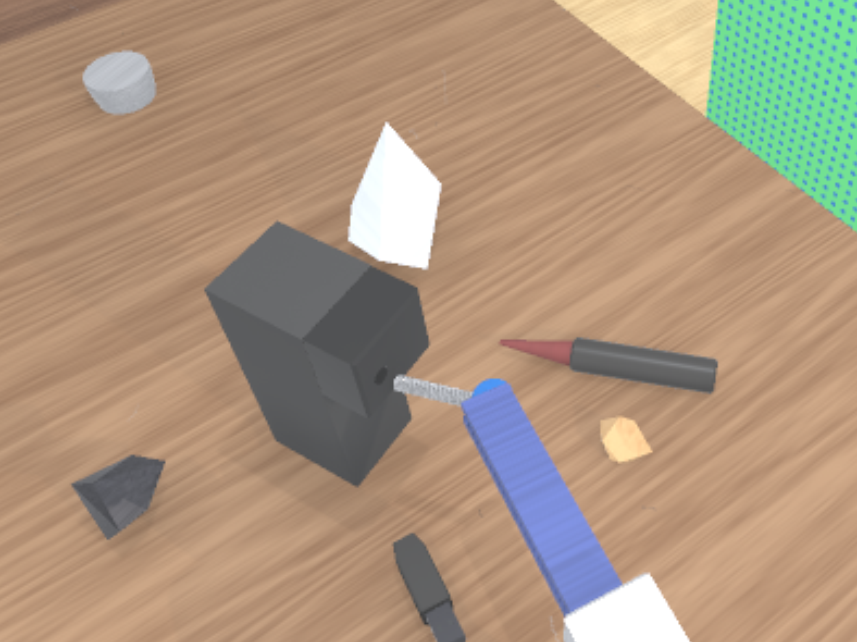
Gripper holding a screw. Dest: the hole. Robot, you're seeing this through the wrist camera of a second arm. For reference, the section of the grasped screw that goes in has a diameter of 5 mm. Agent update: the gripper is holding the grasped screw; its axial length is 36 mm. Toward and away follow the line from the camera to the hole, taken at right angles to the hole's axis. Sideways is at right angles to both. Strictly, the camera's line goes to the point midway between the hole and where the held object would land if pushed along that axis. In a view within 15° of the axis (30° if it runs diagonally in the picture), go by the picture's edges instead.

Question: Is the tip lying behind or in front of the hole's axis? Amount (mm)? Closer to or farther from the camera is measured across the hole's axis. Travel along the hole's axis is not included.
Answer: behind, 8.3 mm
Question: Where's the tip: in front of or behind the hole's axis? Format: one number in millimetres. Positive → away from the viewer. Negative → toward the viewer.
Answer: +8.3
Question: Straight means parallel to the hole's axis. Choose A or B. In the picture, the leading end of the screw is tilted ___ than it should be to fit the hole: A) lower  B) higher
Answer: A
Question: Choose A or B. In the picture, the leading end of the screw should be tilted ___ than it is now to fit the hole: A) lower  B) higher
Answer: B
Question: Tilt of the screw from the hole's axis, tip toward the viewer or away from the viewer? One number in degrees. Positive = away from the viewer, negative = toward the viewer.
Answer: -2
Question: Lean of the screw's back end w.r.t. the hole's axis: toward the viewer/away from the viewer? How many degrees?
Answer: away, 2°
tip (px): [397, 382]
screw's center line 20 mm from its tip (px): [458, 397]
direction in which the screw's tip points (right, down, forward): [-0.95, -0.17, 0.26]
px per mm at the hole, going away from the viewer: 1.6
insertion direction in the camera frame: [-0.87, -0.36, 0.34]
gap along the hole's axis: 1.4 mm
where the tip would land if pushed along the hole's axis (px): [393, 380]
